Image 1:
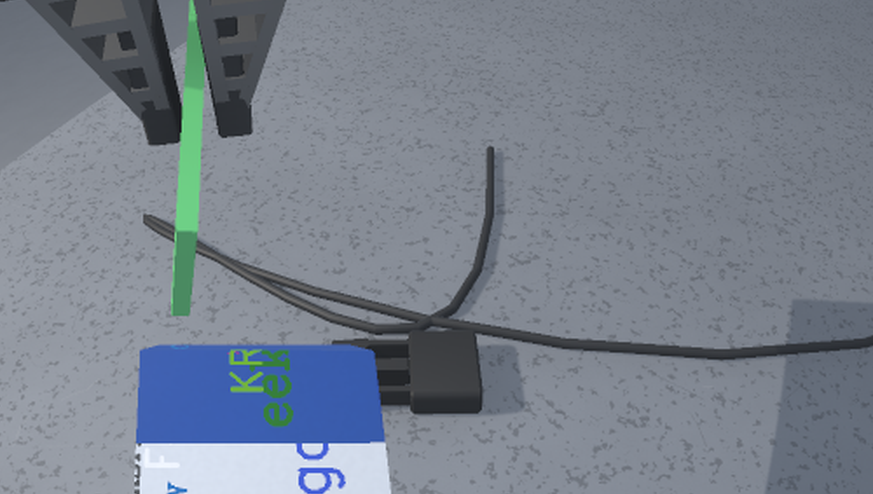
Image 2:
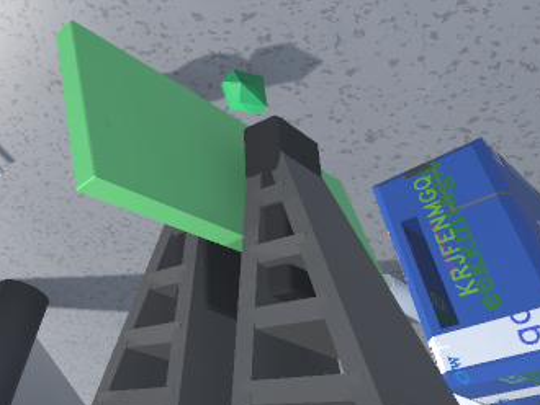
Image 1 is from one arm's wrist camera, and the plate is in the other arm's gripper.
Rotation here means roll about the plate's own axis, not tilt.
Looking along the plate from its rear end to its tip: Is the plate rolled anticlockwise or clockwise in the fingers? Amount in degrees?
Anticlockwise, 12°

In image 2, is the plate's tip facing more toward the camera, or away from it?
Away

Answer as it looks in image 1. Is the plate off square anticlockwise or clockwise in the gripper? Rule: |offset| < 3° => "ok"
Clockwise
